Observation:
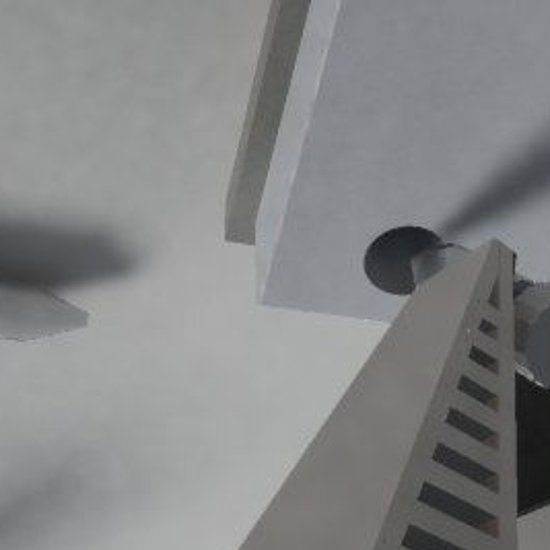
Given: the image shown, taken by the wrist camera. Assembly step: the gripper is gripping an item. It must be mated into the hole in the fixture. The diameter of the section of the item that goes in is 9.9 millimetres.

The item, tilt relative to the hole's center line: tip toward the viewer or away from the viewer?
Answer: Away
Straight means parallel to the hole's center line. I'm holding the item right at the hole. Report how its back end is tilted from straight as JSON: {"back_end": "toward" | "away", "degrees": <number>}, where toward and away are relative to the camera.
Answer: {"back_end": "toward", "degrees": 13.2}
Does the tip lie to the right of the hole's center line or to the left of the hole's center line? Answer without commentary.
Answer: Right
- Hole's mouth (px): (406, 261)
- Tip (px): (418, 261)
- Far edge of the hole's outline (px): (414, 293)
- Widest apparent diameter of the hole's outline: 86 px
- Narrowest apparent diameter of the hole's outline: 68 px
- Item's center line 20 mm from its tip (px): (486, 298)
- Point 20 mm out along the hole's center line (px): (426, 343)
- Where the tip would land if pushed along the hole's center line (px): (416, 252)
